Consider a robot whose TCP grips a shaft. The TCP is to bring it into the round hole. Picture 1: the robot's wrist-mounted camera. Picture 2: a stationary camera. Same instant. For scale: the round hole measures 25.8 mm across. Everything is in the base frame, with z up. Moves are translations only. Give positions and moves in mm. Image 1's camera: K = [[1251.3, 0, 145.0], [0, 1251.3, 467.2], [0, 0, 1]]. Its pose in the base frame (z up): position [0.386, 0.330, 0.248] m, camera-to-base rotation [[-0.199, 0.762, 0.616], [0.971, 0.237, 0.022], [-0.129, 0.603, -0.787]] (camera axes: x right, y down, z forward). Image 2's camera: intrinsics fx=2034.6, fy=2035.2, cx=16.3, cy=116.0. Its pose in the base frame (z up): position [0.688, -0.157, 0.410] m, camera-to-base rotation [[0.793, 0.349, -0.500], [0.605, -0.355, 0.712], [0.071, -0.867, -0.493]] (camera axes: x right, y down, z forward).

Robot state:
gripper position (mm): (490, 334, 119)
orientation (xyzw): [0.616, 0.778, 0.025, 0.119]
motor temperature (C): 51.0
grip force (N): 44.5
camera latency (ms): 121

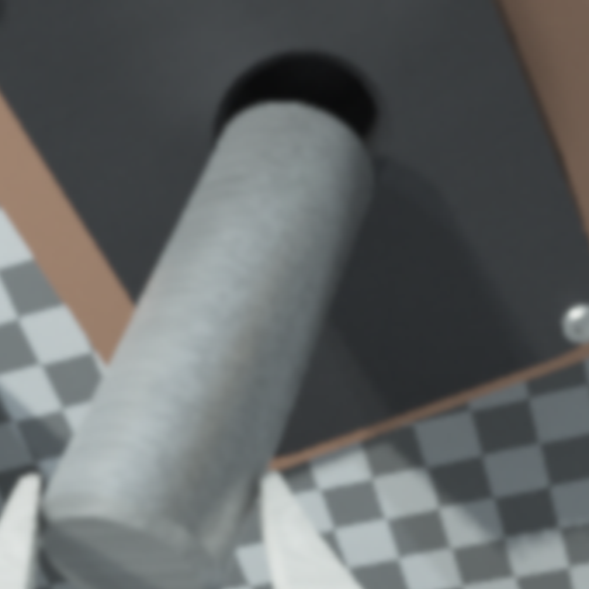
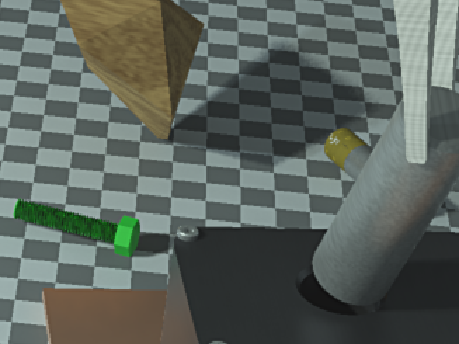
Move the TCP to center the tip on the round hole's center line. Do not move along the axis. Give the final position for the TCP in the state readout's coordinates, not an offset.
(488, 334, 119)
